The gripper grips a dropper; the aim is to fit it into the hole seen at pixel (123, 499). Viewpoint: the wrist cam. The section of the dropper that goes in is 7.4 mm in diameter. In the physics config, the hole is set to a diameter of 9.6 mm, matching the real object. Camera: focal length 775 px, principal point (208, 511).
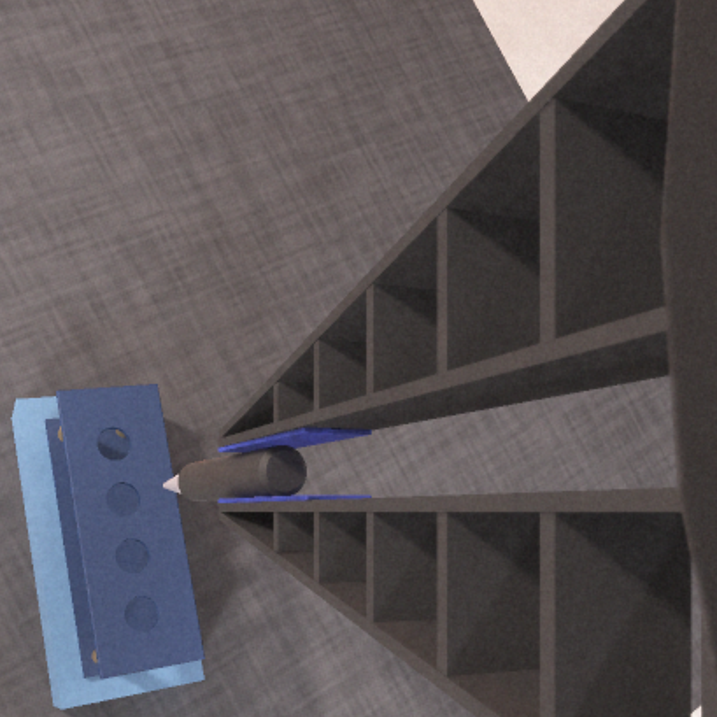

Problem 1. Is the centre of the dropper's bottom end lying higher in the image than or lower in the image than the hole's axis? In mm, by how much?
higher, 2.4 mm
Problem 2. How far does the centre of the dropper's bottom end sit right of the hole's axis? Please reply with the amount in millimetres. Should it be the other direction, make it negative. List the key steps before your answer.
Tip at (165, 485), hole at (123, 499)
Gap along the axis ≈ 9.7 mm
Pushed straight in, it lands at (156, 493)
Its miss has a component of 33.1 px right
Scale that way ≈ 3.52 px/mm
Offset = 33.1 / 3.52 = 9.4 mm
Answer: 9.4
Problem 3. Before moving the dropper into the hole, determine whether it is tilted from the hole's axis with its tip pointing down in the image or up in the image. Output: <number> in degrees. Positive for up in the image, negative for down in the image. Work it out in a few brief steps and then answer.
Tip at (165, 485)
50 mm back along its center line: (228, 477)
If it were straight, that would be at (227, 433)
The difference has a component of 43.2 px down in the image
At about 4.65 px/mm, that's 43.2 / 4.65 = 9.3 mm
Its tail end leans asin(9.3 / 50) = 11° that way, so its tip points up in the image
Answer: 11
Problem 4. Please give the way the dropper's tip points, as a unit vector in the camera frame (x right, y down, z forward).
[-0.31, 0.00, 0.95]
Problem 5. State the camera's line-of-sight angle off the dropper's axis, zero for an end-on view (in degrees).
15°
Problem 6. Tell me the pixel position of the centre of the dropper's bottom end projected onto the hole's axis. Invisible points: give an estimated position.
(130, 491)
